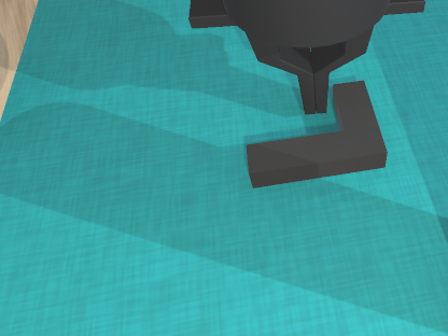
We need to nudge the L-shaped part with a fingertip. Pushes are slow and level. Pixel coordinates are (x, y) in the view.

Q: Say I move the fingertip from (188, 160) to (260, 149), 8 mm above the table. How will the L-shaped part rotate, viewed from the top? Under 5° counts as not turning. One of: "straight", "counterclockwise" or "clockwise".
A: straight
